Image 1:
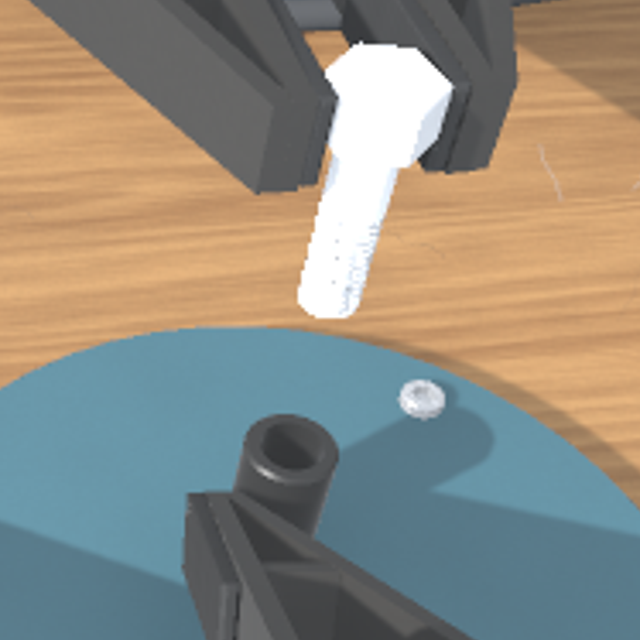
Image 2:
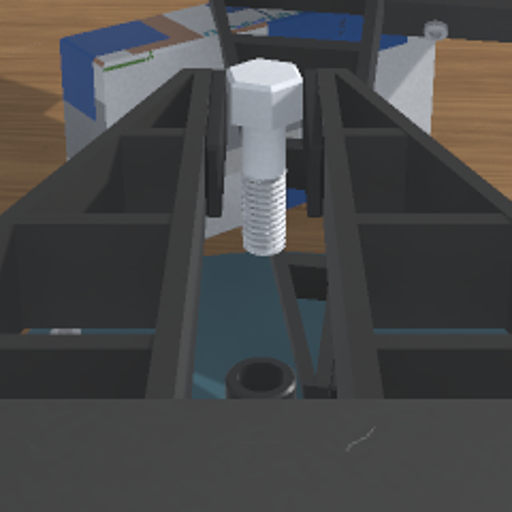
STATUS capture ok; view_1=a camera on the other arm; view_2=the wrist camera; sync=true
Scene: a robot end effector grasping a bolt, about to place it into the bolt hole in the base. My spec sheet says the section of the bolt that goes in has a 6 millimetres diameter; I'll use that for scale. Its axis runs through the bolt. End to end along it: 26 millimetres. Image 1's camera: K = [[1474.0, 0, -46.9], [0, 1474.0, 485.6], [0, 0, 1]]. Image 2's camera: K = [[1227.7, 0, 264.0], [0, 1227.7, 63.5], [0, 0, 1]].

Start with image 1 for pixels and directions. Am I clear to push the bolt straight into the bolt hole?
Yes. It's lined up and straight, so slide it straight in.
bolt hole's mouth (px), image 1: (291, 446)
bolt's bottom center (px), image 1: (328, 299)
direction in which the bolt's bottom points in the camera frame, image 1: [-0.01, 0.64, 0.77]
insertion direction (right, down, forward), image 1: [0.00, 0.64, 0.77]
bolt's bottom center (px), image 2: (264, 245)
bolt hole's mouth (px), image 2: (261, 376)
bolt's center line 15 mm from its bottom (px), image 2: (264, 145)
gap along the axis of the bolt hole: 21.6 mm
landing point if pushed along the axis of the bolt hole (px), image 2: (263, 376)
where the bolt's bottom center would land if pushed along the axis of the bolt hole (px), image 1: (288, 446)
